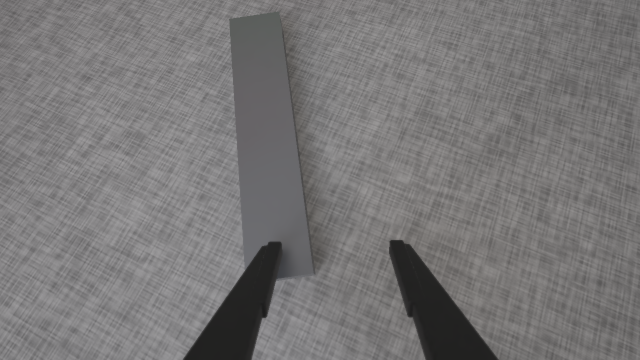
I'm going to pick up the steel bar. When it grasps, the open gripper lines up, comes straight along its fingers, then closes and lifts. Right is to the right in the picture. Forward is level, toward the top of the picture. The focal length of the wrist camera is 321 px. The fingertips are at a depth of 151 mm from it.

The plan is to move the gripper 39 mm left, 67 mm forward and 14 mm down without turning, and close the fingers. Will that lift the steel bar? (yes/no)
yes
